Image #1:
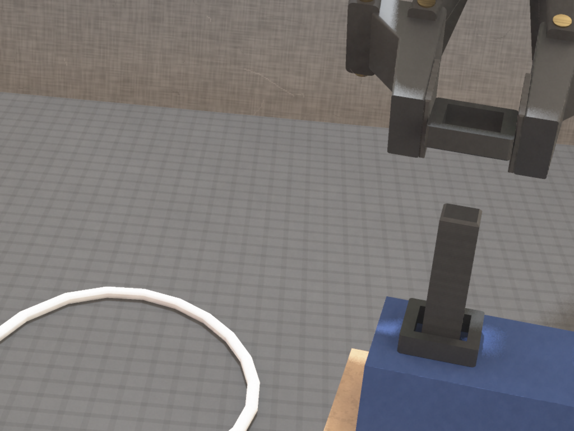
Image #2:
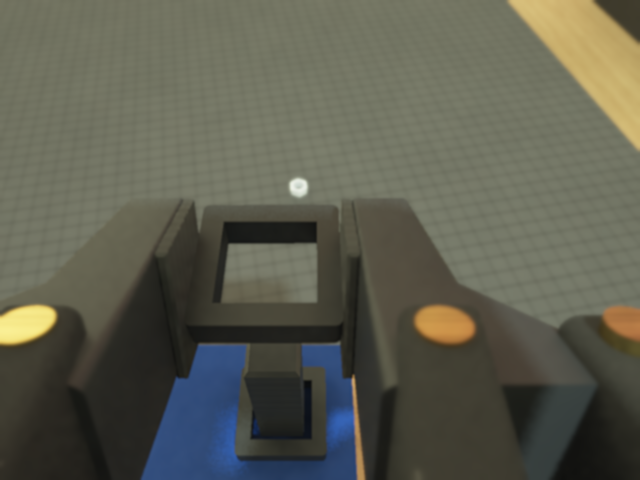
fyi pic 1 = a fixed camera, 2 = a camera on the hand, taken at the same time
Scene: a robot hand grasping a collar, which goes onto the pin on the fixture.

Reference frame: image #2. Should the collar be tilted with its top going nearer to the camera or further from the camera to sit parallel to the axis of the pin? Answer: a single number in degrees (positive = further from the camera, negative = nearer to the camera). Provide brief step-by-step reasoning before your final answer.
Bottom at [270, 280]
10 mm back along its center line: [264, 239]
If it were straight, that would be at [265, 239]
The difference has a component of 0.2 px further from the camera
At about 6.1 px/mm, that's 0.2 / 6.1 = 0.0 mm
Its top leans asin(0.0 / 10) = 0° that way
Answer: 0
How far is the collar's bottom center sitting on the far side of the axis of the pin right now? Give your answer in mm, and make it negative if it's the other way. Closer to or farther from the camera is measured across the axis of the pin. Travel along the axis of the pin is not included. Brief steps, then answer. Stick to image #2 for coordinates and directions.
Image #2: bottom at [270, 280], pin at [272, 349]
Image #1: bottom at [470, 138], pin at [461, 212]
Let g be the gap along the axis, d the offset away from image #2's camera, and s the offset to the right in image #2
s ≈ 1.1 mm
In image #2 it looks 9.7 mm out along the axis: 0.43 g + 0.91 d - 0.01 s = 9.7
In image #1 it looks 17.6 mm out along the axis: 0.91 g - 0.41 d - 0.06 s = 17.6
Solving: g = 20.0 mm, d = 1.2 mm
Answer: 1.2
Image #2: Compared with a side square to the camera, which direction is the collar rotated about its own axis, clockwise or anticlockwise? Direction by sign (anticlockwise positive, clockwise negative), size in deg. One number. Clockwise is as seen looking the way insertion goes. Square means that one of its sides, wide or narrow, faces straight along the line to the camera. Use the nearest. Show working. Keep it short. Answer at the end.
Across its bottom, its midline runs from [201, 281] to [339, 280]
Square to the camera, that would run from [200, 290] to [338, 271]
So it's rolled about 9° clockwise
Answer: -9
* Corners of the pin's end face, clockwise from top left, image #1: [446, 203], [479, 208], [476, 222], [443, 216]
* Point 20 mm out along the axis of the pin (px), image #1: [474, 137]
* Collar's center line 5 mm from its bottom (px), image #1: [473, 119]
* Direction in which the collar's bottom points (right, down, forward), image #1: [-0.09, 0.89, 0.44]
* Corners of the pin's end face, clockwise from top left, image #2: [251, 328], [296, 328], [295, 371], [247, 371]
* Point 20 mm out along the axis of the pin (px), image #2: [263, 289]
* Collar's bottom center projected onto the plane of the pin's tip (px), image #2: [278, 341]
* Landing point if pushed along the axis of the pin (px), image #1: [457, 214]
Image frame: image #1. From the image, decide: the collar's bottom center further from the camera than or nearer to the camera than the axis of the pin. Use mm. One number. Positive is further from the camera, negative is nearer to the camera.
-1.4
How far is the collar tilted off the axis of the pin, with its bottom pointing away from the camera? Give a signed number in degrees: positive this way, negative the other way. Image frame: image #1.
0
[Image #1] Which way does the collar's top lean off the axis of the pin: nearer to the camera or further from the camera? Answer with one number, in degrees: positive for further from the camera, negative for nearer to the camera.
0
